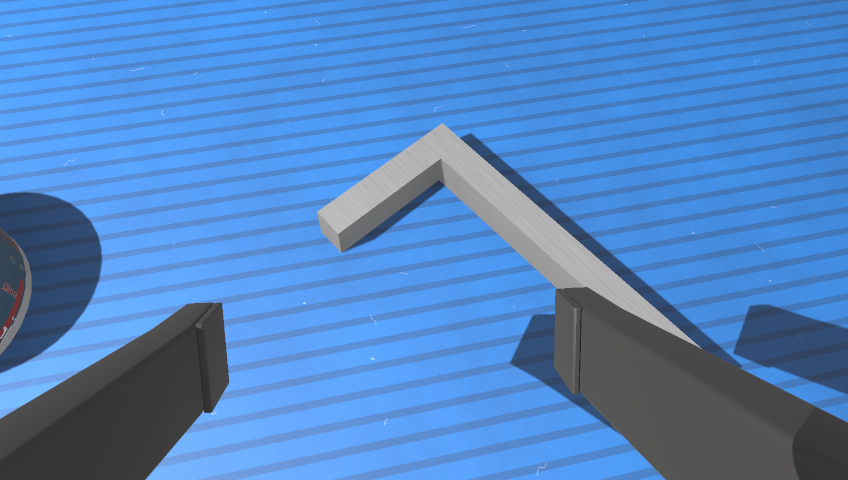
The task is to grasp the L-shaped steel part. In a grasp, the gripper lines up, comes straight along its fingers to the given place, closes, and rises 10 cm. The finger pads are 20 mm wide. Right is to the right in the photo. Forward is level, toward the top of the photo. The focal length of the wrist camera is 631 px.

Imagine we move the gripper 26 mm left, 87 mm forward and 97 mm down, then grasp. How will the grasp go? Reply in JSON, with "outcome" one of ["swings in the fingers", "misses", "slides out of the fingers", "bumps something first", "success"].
{"outcome": "slides out of the fingers"}
